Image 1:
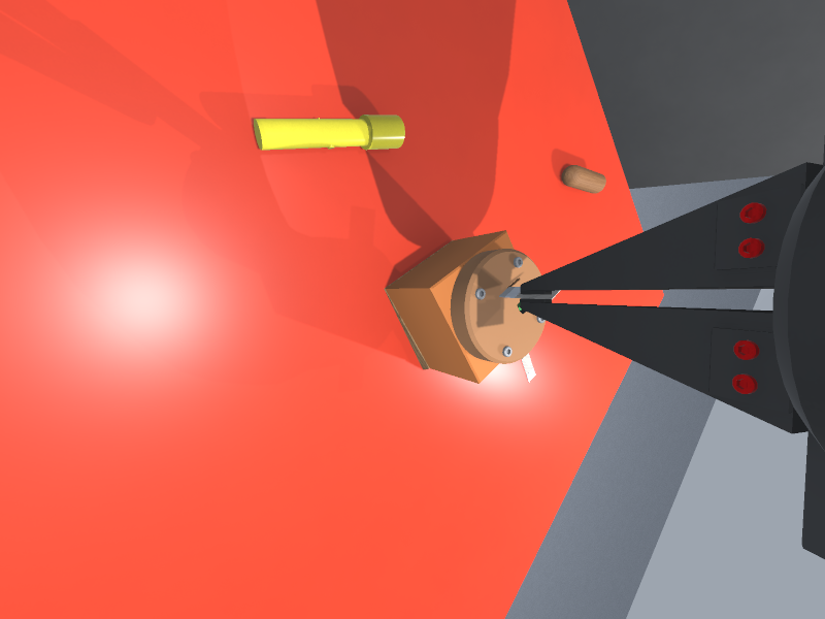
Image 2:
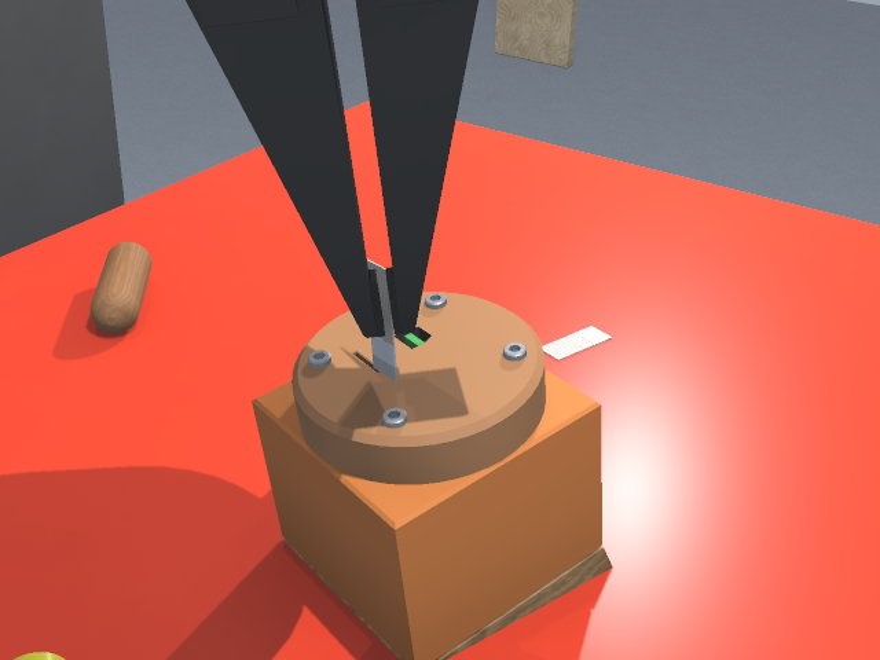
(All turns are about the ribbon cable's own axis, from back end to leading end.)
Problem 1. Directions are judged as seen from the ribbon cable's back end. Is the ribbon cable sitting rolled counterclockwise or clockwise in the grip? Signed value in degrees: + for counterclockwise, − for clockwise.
29

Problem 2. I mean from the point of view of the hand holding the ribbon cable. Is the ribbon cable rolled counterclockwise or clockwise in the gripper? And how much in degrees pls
Counterclockwise, 29°
